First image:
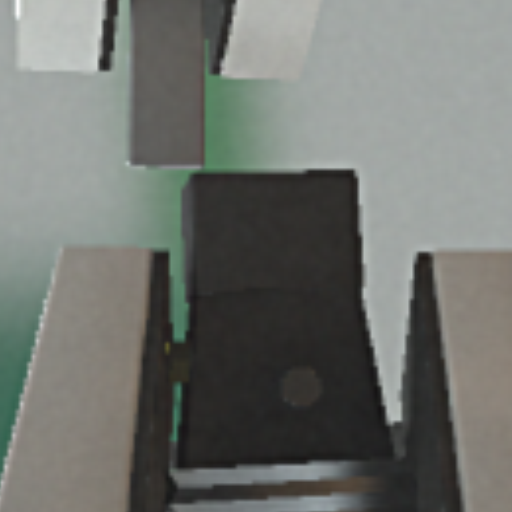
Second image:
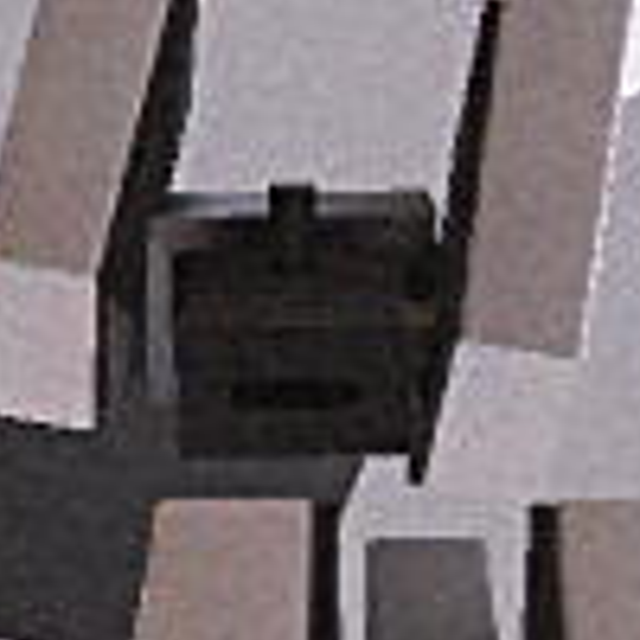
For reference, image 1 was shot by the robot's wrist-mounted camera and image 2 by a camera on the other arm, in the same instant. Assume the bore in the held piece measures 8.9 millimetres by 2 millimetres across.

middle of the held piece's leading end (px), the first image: x=266, y=180
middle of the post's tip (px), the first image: x=166, y=167
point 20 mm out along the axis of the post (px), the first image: x=166, y=358
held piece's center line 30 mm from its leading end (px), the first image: x=283, y=487
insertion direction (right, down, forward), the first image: [-0.01, -0.96, 0.29]
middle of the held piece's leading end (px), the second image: x=295, y=394
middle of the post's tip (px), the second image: x=426, y=546
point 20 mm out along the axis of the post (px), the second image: x=421, y=459
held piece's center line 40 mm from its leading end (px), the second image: x=292, y=277
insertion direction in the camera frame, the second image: [0.00, 0.18, -0.98]
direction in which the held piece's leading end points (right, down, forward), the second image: [0.04, 0.16, -0.99]
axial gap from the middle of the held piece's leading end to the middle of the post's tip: 3 mm
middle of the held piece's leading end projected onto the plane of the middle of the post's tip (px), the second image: x=293, y=407
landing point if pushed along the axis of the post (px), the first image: x=266, y=147
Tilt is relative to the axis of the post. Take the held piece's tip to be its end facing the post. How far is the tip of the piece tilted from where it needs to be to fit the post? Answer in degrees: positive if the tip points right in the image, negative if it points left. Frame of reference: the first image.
-2.4°
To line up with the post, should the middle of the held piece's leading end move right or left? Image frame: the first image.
left
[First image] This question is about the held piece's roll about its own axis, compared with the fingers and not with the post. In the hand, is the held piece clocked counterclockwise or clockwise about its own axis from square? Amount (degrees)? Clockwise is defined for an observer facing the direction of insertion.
clockwise, 9.7 deg
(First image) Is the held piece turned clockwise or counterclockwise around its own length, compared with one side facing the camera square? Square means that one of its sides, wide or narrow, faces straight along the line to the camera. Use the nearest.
clockwise
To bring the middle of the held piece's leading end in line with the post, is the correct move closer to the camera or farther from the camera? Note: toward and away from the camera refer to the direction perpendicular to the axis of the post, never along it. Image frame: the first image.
farther
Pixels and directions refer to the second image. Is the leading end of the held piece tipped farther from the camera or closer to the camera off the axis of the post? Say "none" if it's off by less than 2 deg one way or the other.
none
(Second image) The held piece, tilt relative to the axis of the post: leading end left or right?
right
